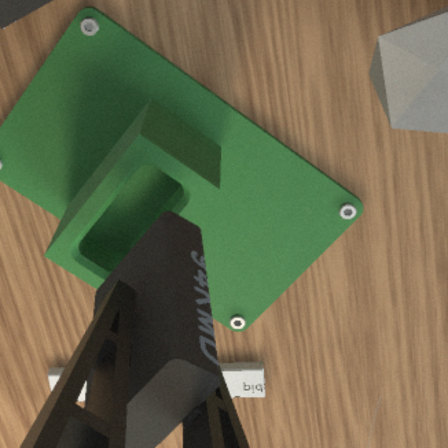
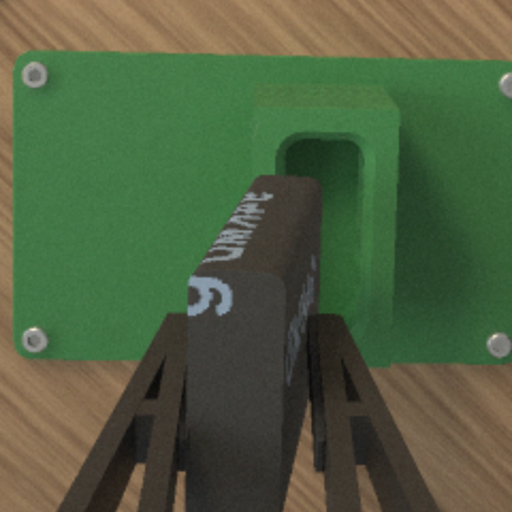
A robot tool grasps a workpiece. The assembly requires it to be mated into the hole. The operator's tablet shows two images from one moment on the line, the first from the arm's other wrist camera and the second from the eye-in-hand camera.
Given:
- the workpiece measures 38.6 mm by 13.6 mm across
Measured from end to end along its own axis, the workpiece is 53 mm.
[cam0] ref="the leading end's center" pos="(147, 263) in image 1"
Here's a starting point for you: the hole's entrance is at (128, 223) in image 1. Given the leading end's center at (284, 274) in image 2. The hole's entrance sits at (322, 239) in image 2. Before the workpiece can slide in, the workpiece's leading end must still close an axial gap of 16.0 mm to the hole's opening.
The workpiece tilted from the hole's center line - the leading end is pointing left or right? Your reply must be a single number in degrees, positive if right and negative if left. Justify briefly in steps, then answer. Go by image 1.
Leading end at (147, 263)
50 mm back along its center line: (147, 409)
If it were straight, that would be at (119, 394)
The difference has a component of 31.3 px right
At about 4.47 px/mm, that's 31.3 / 4.47 = 7.0 mm
Its rear end leans asin(7.0 / 50) = 8° that way, so its leading end points left
=> -8
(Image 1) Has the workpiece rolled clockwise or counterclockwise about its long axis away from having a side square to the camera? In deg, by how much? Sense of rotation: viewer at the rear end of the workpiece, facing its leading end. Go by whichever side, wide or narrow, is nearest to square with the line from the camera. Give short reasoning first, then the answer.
Across its leading end, its midline runs from (127, 253) to (165, 273)
Square to the camera, that would run from (123, 263) to (170, 262)
So it's rolled about 35° clockwise
=> Clockwise, 35°
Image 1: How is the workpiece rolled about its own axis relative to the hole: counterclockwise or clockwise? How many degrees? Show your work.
Across its leading end, its midline runs from (127, 253) to (165, 273)
Matched to the hole, that would run from (127, 253) to (165, 273)
So it's rolled about 0°
=> 0°
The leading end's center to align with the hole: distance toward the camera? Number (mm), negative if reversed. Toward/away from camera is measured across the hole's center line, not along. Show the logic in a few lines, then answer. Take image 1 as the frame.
Image 1: leading end at (147, 263), hole at (128, 223)
Image 2: leading end at (284, 274), hole at (322, 239)
Let g be the gap along the axis, d the offset away from image 1's camera, and s the offset to the right in image 1
s ≈ 8.3 mm
In image 1 it looks 9.7 mm out along the axis: 0.54 g + 0.84 d - 0.03 s = 9.7
In image 2 it looks 5.0 mm out along the axis: 0.32 g - 0.93 d + 0.18 s = 5.0
Solving: g = 15.8 mm, d = 1.7 mm
=> 1.7
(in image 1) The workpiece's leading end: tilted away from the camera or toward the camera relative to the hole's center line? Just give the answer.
Toward
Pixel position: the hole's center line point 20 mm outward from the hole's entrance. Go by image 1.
(118, 260)
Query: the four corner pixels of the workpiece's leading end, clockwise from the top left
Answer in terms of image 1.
(166, 207), (204, 229), (129, 313), (91, 295)
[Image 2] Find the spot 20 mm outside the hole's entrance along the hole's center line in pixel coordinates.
(329, 273)
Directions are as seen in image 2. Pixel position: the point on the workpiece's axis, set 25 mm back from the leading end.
(264, 326)
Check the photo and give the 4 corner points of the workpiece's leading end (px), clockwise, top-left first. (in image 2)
(251, 173), (322, 177), (317, 374), (247, 368)
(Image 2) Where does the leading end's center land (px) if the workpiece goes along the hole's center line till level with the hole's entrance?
(283, 247)
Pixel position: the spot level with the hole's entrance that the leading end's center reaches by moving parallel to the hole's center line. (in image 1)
(153, 234)
